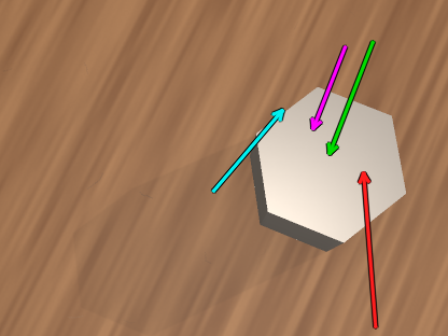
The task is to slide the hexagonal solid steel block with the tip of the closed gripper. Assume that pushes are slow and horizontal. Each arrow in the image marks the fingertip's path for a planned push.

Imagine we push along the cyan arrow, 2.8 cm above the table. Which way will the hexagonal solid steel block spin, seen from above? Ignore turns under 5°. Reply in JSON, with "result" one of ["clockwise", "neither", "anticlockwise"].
{"result": "clockwise"}
